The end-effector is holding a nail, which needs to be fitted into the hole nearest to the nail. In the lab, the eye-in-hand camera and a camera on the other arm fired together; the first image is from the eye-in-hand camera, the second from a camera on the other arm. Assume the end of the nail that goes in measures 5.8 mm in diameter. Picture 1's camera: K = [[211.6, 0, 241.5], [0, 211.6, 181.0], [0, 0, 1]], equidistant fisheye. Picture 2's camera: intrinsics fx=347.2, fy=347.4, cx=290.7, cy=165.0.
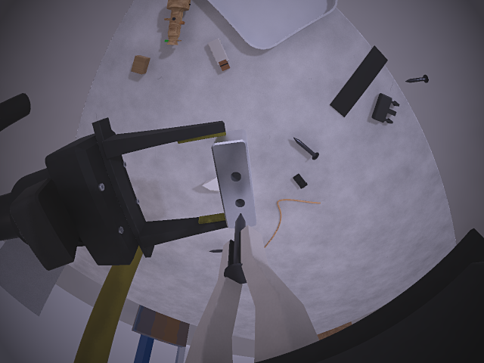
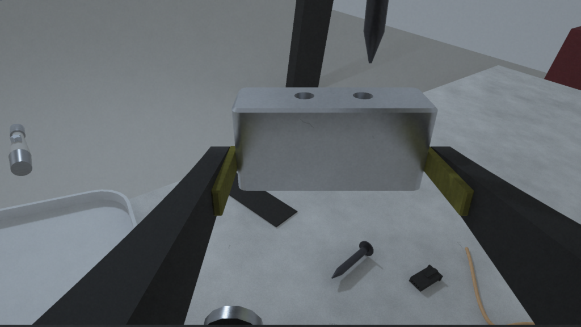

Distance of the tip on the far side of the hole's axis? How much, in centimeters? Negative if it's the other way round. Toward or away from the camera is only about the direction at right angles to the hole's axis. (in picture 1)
0.1
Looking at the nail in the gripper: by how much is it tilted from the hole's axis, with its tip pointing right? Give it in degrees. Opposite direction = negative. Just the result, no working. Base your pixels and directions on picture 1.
0
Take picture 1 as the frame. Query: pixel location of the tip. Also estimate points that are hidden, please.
x=240, y=213
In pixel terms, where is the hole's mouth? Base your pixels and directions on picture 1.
x=240, y=203
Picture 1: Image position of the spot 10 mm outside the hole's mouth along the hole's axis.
x=239, y=212
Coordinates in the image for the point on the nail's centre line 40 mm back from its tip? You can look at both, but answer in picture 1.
x=239, y=267
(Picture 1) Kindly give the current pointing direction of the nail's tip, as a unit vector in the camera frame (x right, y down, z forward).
[0.01, -0.44, 0.90]
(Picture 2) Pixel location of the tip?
x=370, y=63
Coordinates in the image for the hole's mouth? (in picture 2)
x=363, y=95
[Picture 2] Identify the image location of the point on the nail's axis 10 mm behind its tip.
x=374, y=26
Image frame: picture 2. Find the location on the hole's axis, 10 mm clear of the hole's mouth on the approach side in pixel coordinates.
x=366, y=62
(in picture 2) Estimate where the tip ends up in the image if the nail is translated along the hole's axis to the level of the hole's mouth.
x=366, y=95
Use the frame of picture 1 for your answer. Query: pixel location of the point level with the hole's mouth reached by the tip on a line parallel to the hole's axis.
x=240, y=204
